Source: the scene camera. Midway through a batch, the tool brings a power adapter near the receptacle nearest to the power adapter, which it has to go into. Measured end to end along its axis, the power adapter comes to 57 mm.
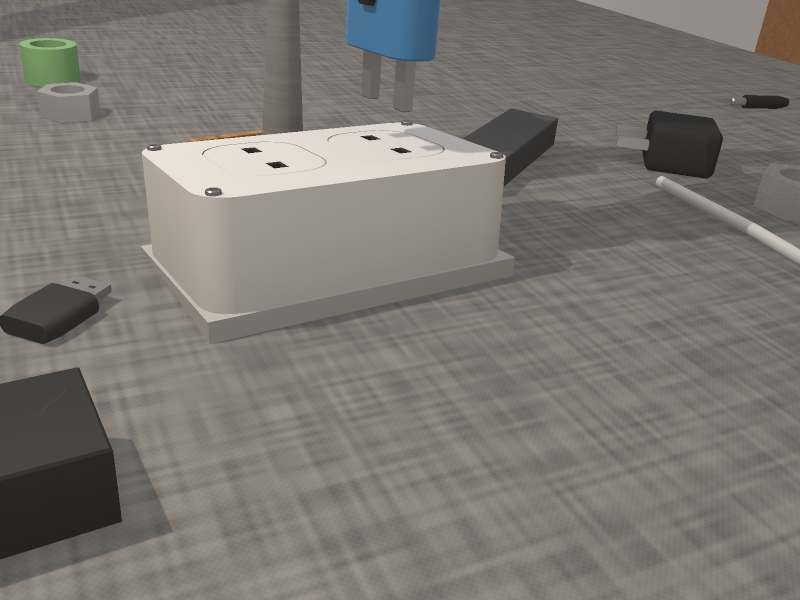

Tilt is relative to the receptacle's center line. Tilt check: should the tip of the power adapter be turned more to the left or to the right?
right
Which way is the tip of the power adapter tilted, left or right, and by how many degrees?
Left, 3 degrees
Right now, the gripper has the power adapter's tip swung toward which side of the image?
Left
